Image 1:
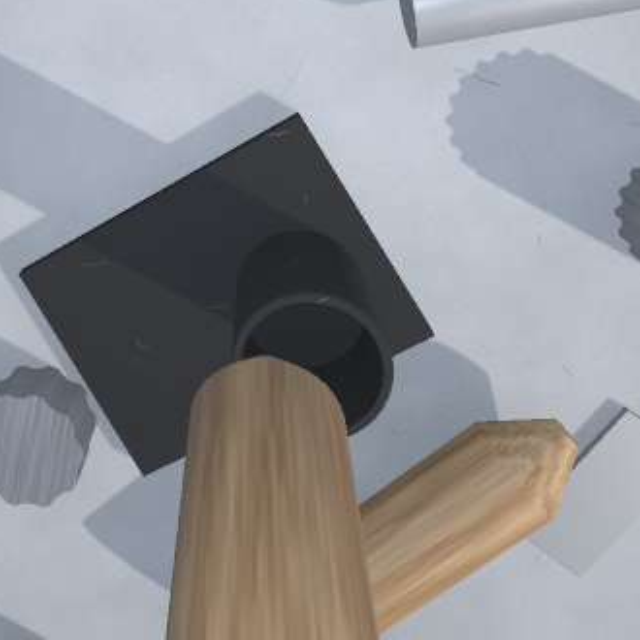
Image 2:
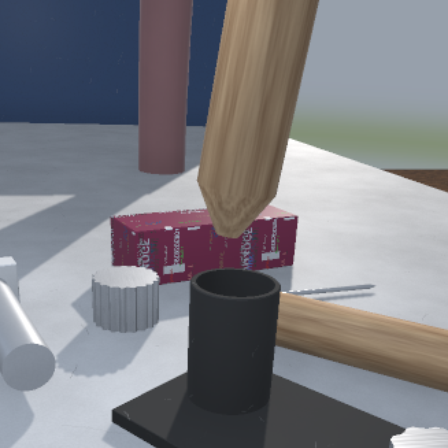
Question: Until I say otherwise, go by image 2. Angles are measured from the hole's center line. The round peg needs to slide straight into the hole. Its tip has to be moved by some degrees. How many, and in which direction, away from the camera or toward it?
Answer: 3.4 degrees, away from the camera.
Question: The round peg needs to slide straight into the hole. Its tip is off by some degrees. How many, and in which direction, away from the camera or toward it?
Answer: 3.4 degrees, toward the camera.
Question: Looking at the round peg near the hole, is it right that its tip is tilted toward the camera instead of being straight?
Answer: Yes
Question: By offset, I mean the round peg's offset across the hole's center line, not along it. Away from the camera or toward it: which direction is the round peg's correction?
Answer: Away from the camera.
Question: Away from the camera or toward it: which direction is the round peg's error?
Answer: Toward the camera.
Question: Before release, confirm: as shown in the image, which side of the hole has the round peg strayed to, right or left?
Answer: Left
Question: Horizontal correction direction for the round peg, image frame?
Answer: right
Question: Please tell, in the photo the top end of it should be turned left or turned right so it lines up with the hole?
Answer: left
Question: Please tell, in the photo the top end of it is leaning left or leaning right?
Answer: right
